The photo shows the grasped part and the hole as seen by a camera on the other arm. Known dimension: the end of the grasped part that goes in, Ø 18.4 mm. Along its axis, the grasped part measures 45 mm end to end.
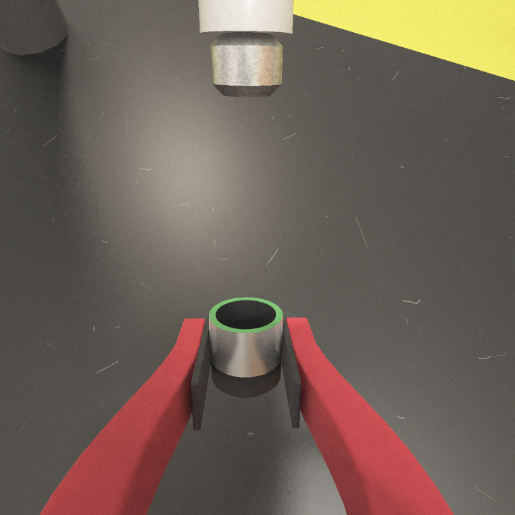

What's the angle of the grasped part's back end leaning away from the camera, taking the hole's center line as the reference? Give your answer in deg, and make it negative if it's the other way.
-8.1
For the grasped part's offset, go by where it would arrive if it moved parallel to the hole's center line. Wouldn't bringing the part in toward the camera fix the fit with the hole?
Yes
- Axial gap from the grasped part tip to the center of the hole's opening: 6.3 cm
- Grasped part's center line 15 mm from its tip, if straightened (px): (246, 30)
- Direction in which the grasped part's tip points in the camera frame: [-0.01, 0.88, 0.47]
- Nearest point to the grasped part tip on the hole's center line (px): (245, 93)
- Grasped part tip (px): (246, 95)
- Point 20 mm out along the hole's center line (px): (245, 253)
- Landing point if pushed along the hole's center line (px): (247, 305)
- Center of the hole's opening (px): (245, 313)
